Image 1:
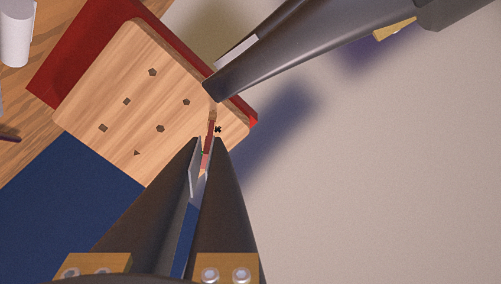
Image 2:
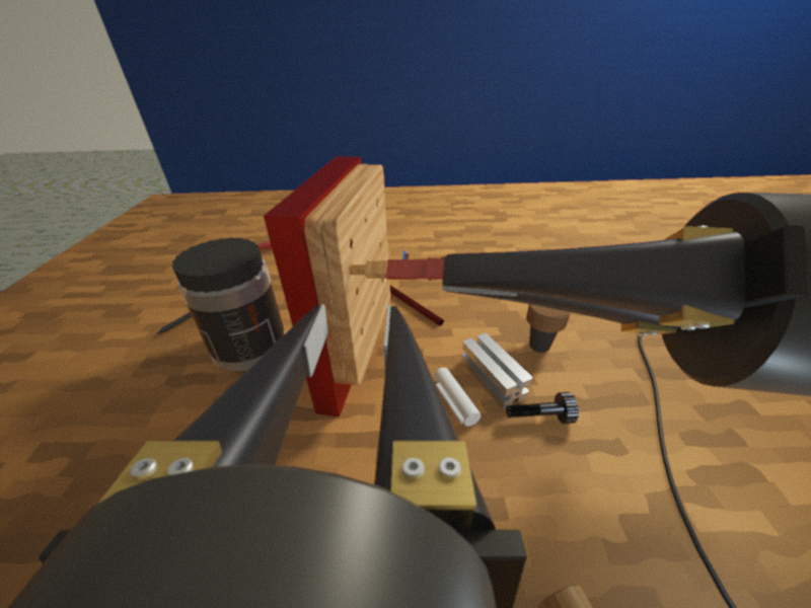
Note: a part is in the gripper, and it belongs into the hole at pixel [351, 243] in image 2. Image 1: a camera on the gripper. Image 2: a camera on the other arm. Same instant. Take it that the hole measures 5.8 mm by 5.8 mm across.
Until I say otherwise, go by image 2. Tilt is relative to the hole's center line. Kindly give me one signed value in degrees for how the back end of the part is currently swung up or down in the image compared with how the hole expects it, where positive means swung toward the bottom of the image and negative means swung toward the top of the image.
-4°
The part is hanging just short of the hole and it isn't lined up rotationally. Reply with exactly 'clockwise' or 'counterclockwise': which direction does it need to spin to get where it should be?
clockwise
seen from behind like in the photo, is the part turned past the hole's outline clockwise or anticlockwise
anticlockwise
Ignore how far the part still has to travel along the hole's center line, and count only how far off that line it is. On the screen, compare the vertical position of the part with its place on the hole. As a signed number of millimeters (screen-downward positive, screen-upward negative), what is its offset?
+13 mm
